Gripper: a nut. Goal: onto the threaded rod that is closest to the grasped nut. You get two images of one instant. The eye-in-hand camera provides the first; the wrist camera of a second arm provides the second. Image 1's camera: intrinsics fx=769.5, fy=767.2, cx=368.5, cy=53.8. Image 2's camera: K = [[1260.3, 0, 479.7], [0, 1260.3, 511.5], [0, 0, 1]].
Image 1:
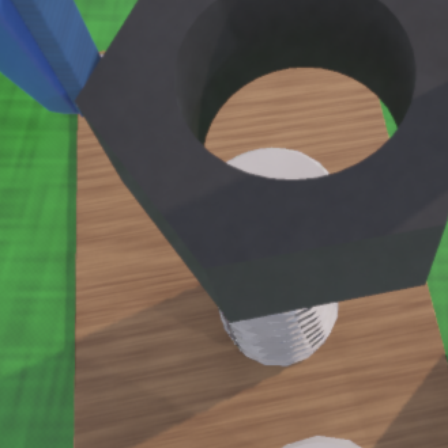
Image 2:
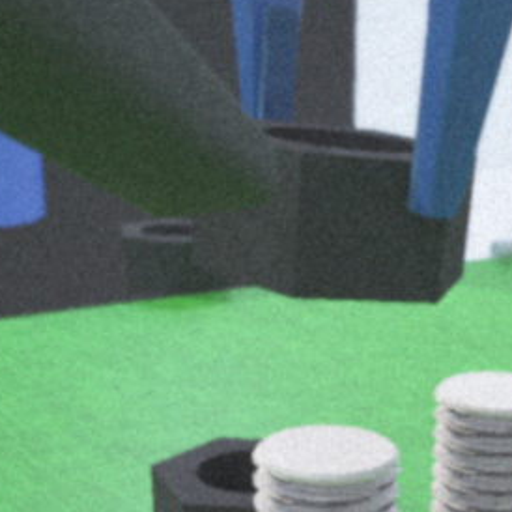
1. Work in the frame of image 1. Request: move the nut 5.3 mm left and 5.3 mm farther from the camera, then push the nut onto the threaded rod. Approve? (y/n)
No. Tilt the nut's tail end 4.0° farther from the camera, pivoting on its leading end. Then make that move, and guide it straight on.
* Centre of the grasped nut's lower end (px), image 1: (303, 151)
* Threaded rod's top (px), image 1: (269, 209)
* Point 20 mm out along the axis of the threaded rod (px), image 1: (262, 146)
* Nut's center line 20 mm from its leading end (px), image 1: (296, 69)
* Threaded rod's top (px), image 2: (327, 448)
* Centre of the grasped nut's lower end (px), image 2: (332, 272)
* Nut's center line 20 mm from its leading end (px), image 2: (342, 142)
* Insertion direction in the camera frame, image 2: [-0.06, 0.91, 0.40]
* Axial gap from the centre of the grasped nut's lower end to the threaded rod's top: 27.0 mm
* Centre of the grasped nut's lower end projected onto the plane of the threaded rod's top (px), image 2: (331, 432)
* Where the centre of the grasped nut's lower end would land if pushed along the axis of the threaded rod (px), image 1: (305, 238)
